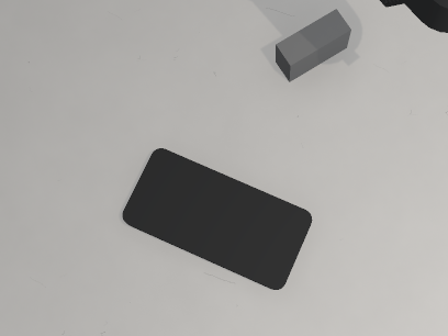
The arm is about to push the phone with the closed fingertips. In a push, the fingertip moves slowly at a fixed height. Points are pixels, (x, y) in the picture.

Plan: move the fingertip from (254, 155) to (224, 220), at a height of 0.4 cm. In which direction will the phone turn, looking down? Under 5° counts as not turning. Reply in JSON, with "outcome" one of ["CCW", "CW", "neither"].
{"outcome": "CW"}
